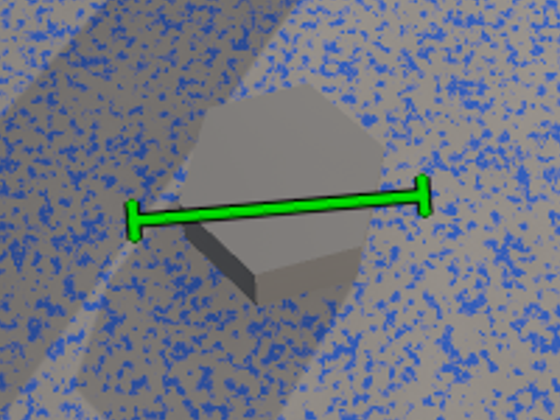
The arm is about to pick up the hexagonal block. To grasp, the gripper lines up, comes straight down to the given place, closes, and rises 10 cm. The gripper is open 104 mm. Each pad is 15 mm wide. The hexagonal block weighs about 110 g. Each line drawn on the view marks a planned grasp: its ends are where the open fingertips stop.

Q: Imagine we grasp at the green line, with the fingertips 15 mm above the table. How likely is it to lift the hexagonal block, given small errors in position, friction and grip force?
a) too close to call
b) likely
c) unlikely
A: b
